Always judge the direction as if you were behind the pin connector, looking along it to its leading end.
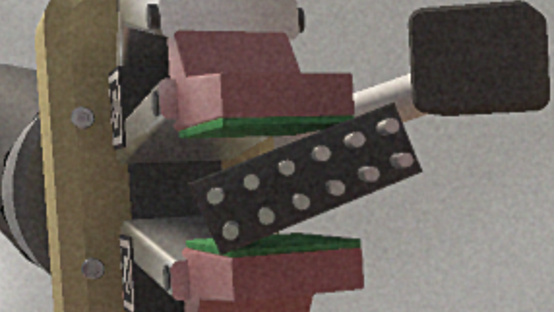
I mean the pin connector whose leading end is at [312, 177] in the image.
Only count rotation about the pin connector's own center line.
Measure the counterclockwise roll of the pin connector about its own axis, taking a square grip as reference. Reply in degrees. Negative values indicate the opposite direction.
-20
